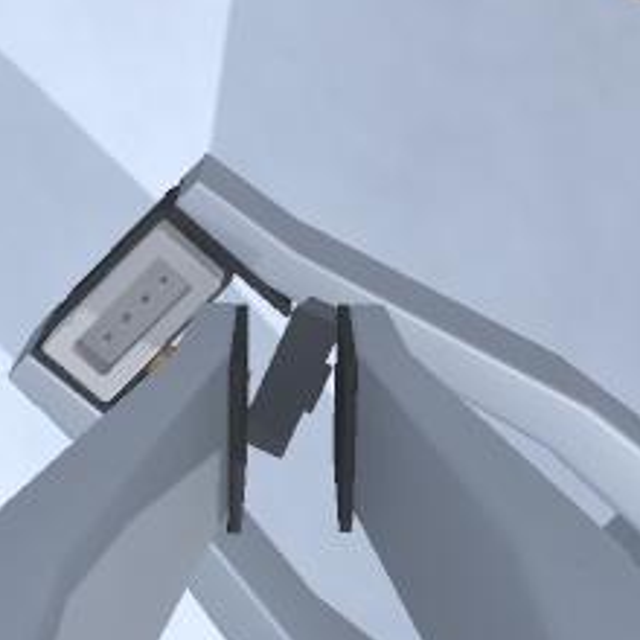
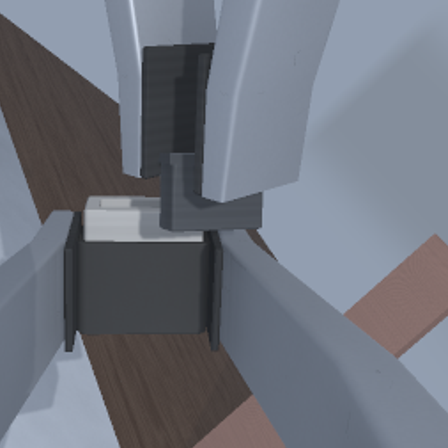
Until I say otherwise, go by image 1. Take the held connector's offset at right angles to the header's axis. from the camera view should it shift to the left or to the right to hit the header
to the left

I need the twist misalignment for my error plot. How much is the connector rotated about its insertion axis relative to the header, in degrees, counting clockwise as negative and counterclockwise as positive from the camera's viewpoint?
20°

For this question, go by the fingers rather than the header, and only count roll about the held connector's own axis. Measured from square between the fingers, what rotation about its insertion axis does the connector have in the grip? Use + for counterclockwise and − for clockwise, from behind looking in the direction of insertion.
-23°

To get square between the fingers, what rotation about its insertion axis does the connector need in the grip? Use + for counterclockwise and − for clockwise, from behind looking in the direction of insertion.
23°

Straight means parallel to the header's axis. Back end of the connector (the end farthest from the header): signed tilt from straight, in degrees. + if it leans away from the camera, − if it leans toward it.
-5°

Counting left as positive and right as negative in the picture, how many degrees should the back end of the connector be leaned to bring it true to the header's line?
-8°

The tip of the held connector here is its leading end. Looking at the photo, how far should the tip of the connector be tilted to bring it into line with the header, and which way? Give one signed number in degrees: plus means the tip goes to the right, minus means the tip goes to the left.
-8°

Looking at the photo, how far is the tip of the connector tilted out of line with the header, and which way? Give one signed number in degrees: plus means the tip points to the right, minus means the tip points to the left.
8°
